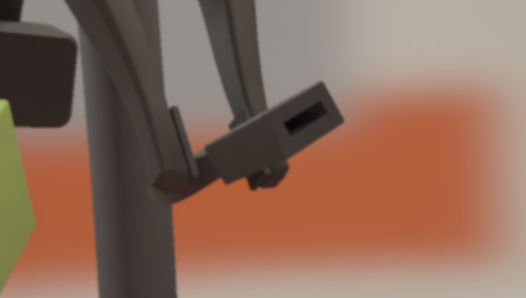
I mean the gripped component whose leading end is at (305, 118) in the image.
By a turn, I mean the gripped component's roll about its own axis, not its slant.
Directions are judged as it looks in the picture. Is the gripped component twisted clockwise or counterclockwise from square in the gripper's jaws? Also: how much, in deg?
26 degrees counterclockwise
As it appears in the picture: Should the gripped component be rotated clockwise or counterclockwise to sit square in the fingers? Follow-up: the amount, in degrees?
26 degrees clockwise
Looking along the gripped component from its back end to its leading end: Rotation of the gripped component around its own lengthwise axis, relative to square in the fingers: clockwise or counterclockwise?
Clockwise
